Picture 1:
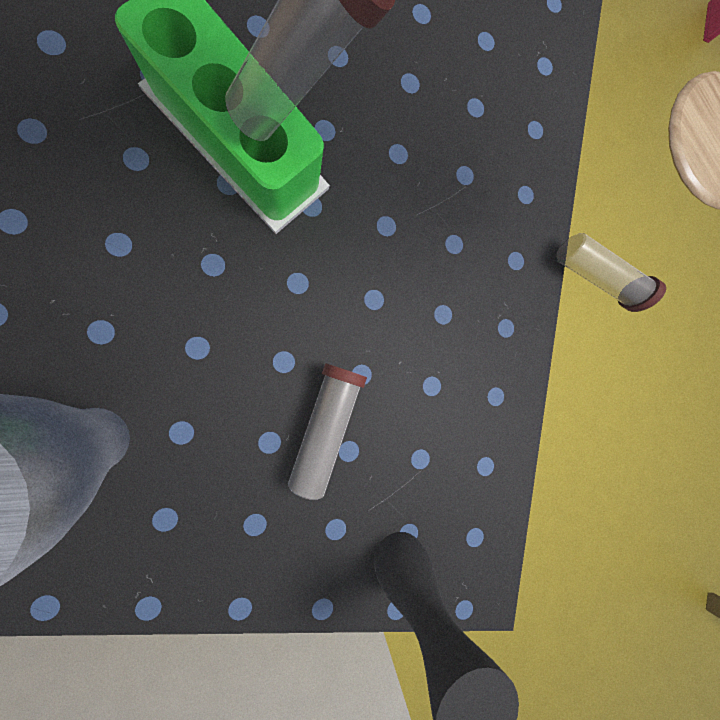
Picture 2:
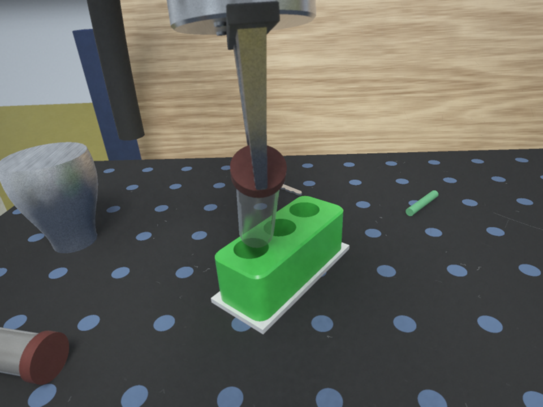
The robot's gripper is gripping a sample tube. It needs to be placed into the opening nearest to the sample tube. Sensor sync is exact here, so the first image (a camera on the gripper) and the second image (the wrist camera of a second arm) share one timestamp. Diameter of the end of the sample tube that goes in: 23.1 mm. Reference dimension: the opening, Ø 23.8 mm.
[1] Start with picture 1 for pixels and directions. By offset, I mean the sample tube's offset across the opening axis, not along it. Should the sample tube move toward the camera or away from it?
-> toward
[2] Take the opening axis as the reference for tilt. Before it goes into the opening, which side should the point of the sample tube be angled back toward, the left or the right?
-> It should be angled back toward the right.
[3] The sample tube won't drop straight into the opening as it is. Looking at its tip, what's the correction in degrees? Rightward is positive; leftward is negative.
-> +32°
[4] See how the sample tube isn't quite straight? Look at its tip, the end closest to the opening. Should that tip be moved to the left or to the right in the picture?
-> Right
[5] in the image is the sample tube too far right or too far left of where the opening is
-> too far left
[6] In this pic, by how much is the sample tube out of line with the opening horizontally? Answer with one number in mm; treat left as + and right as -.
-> +5 mm
